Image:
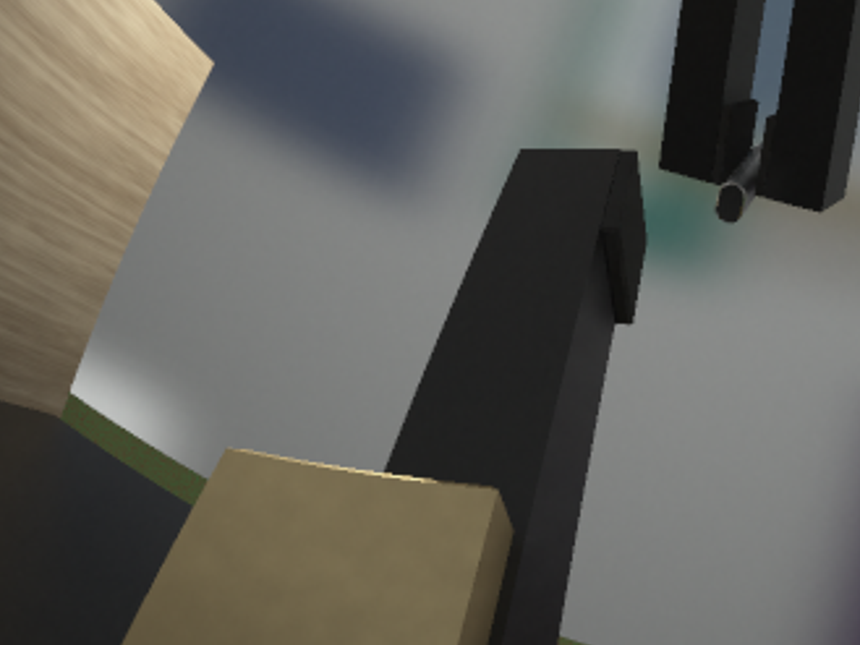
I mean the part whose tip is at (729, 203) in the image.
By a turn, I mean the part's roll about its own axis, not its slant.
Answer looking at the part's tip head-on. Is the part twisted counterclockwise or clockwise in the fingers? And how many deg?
Clockwise, 9 degrees
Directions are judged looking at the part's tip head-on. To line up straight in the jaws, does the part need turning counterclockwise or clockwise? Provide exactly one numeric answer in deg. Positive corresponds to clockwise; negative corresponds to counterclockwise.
-9
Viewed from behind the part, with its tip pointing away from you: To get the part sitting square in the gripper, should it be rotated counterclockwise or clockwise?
Clockwise
